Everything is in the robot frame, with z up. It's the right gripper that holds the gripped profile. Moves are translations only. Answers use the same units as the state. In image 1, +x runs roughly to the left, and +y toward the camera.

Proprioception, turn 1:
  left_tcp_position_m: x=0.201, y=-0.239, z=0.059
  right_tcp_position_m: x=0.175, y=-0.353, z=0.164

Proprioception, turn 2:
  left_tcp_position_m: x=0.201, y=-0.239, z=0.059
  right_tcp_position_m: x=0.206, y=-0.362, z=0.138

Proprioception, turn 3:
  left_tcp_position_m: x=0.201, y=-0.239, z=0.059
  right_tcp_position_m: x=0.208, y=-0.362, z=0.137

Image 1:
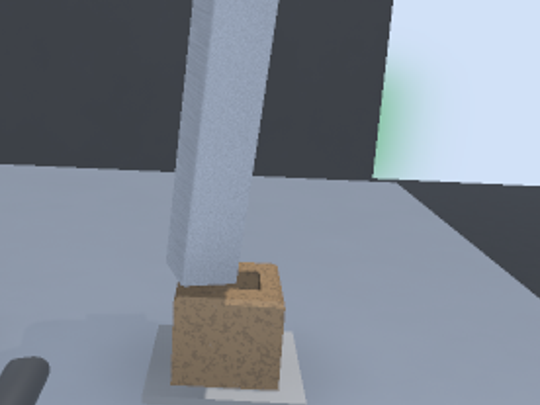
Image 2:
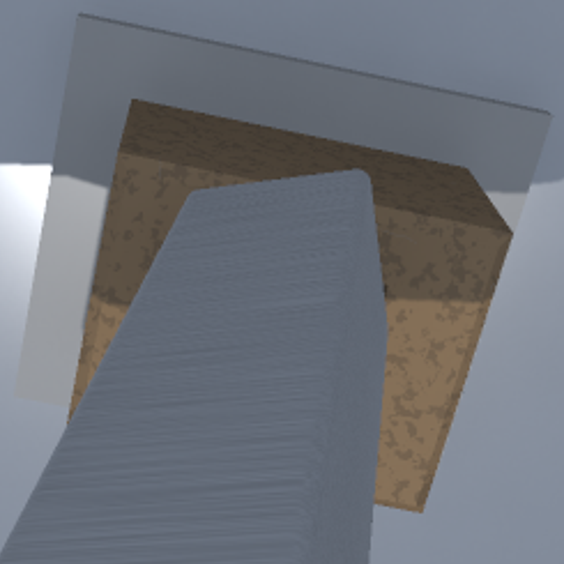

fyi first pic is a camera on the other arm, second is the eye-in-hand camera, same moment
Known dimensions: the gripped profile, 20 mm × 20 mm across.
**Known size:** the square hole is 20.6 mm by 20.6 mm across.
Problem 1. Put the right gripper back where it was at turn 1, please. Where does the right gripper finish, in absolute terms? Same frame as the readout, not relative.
x=0.175, y=-0.353, z=0.164
